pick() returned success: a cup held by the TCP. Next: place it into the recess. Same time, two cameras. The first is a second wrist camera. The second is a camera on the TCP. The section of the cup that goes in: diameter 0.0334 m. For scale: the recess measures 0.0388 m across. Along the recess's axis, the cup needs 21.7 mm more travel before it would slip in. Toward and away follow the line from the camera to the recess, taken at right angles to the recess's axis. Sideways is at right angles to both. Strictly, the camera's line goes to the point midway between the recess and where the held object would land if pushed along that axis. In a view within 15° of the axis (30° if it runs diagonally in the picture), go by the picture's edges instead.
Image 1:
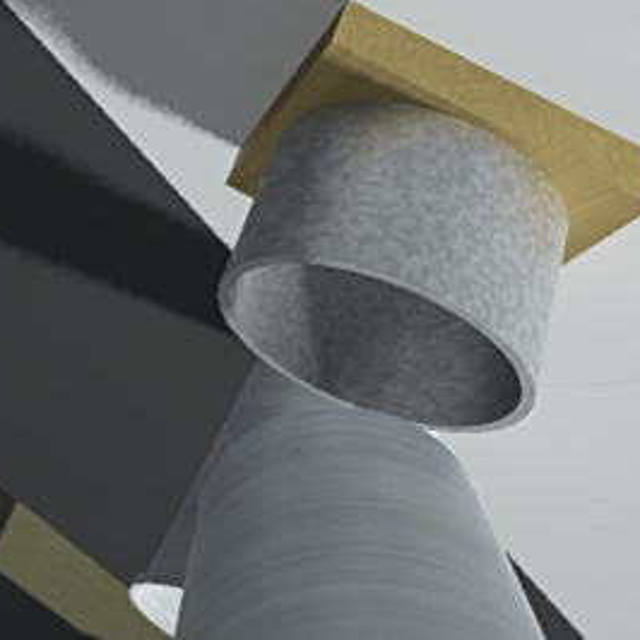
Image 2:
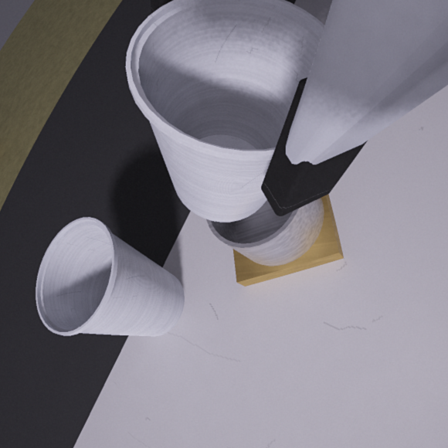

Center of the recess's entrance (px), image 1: (368, 349)
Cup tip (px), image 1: (338, 522)
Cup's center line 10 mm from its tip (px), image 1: (346, 591)
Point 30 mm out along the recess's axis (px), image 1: (299, 582)
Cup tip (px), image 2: (222, 175)
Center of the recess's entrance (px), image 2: (251, 195)
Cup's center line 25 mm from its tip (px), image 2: (229, 135)
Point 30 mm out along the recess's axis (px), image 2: (209, 157)
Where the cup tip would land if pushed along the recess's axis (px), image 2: (251, 200)
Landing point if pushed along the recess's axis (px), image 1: (385, 358)

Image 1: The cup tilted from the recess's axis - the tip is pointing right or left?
Left

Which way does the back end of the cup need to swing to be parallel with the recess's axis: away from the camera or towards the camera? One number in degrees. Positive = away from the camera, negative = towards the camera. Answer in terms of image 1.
31
